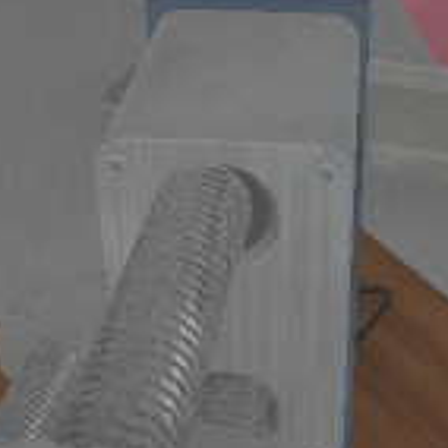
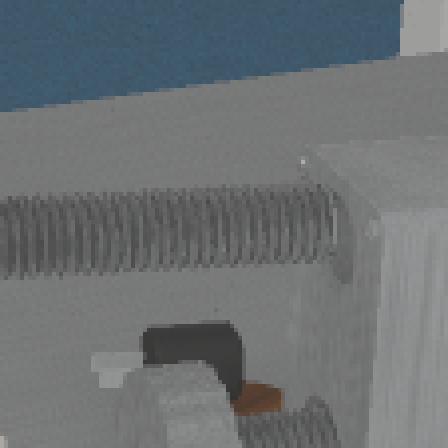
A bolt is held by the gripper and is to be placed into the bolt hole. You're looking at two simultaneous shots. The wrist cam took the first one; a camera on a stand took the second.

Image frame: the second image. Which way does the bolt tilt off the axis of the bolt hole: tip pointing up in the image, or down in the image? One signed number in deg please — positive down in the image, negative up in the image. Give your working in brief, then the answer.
Tip at (325, 221)
50 mm back along its center line: (126, 231)
If it were straight, that would be at (129, 238)
The difference has a component of 7.1 px up in the image
At about 4.29 px/mm, that's 7.1 / 4.29 = 1.7 mm
Its tail end leans asin(1.7 / 50) = 2° that way, so its tip points down in the image
Final answer: 2

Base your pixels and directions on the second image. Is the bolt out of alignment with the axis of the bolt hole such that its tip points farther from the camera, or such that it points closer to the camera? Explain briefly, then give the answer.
If it were straight, the bolt would be seen about 68° from end-on
It's seen about 70° from end-on
Its tail end leans 70 - 68 = 2° farther from the camera, so its tip points closer to the camera
Final answer: Closer
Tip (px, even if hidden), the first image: (206, 201)
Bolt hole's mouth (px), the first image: (220, 216)
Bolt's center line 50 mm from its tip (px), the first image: (150, 351)
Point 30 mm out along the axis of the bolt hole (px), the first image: (199, 301)
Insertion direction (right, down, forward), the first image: [0.06, -0.54, 0.84]
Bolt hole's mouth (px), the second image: (334, 242)
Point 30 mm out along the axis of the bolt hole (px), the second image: (218, 252)
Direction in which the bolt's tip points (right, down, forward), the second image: [0.95, -0.05, 0.32]
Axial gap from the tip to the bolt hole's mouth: 1.6 mm
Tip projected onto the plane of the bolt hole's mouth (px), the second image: (331, 220)
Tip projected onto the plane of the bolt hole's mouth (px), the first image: (207, 197)

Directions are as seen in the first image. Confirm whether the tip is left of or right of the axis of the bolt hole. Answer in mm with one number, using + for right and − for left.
-3.6
